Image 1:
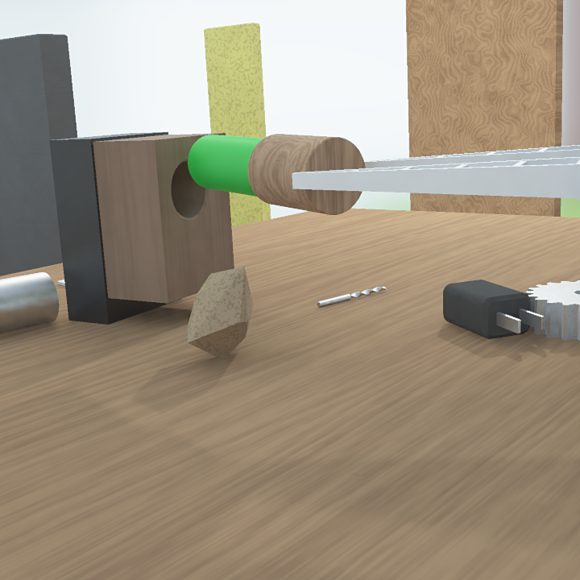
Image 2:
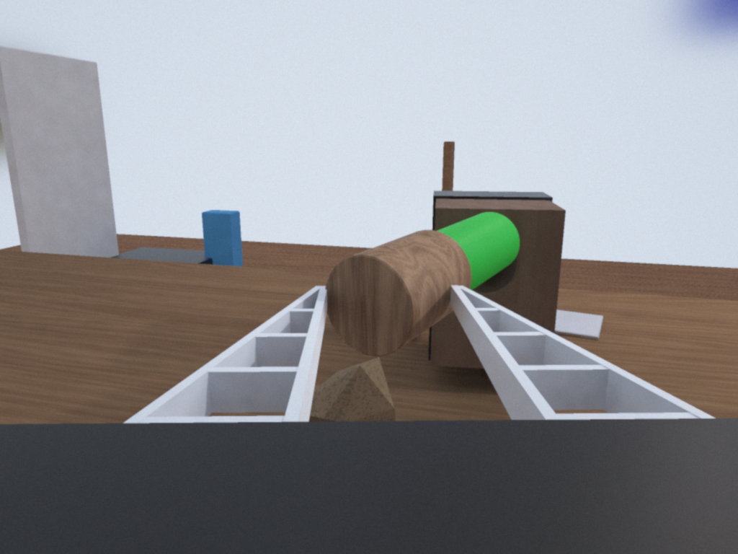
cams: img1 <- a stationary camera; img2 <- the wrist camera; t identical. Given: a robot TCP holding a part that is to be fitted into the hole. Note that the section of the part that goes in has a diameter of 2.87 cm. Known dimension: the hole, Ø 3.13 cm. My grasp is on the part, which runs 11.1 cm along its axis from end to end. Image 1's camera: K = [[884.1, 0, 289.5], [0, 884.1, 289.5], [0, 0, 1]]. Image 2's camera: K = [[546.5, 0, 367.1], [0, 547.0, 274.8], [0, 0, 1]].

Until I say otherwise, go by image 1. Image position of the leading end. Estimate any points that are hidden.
(211, 161)

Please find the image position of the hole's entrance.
(190, 189)

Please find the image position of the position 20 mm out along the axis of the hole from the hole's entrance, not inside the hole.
(220, 189)

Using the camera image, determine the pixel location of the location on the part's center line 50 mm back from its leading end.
(261, 167)

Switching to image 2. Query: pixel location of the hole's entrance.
(486, 264)

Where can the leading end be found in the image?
(490, 241)

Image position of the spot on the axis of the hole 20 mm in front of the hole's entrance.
(489, 273)

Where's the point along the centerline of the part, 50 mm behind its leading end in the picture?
(446, 264)

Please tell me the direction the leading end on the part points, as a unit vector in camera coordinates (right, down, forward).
[0.54, -0.24, 0.81]

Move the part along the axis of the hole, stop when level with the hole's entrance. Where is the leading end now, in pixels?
(487, 235)

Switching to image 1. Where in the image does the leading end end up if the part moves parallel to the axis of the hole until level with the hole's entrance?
(188, 162)

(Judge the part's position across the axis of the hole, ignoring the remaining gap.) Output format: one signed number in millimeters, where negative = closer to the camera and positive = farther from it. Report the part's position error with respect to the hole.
-1.4

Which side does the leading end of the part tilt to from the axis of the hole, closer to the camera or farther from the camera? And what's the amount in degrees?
farther, 25°

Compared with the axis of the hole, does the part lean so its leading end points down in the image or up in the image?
up

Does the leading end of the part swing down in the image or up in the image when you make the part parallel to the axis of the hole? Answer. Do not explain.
down

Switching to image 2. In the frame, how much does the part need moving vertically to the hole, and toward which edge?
15.0 mm, toward the bottom edge

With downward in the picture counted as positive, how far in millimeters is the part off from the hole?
-15.0 mm
